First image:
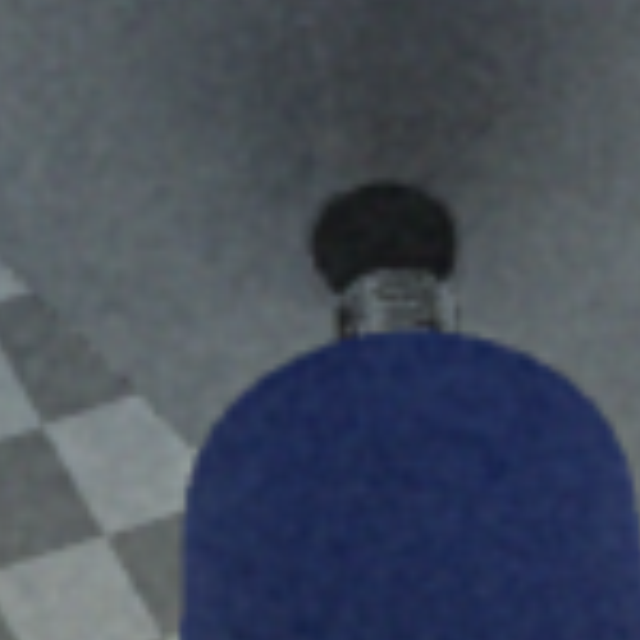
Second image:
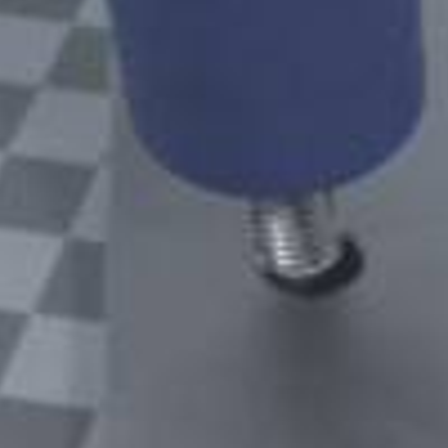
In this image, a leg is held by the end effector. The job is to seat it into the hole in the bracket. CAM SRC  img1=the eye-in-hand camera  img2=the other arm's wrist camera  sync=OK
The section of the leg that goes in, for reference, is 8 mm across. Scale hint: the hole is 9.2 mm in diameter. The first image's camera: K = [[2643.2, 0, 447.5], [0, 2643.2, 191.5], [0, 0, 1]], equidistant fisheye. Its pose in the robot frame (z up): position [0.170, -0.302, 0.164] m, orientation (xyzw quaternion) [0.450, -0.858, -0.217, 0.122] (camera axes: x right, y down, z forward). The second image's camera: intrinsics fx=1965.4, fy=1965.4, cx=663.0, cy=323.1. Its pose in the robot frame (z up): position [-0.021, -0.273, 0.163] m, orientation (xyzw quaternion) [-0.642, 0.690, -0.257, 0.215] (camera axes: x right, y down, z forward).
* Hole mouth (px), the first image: (384, 253)
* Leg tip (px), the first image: (397, 320)
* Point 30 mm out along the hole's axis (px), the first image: (381, 541)
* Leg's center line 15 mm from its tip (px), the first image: (406, 462)
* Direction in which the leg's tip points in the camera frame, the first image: [-0.05, -0.49, 0.87]
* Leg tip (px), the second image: (299, 246)
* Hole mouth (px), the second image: (312, 255)
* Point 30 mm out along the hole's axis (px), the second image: (274, 16)
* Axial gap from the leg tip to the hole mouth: 4.1 mm
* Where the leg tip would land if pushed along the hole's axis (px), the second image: (304, 275)
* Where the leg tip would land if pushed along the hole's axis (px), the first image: (397, 286)
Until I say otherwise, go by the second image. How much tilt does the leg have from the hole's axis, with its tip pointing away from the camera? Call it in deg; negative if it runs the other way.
2
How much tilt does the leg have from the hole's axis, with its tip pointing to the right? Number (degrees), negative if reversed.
-1
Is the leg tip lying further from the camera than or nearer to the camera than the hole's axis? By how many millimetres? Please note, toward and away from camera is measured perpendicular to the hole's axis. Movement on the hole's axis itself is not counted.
2.2 mm nearer
